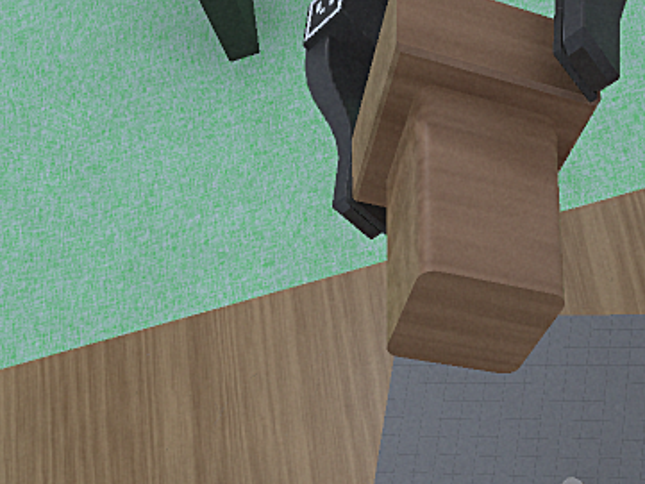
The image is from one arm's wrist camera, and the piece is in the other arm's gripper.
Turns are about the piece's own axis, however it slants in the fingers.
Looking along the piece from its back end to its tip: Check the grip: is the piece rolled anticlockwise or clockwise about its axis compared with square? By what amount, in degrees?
31° clockwise
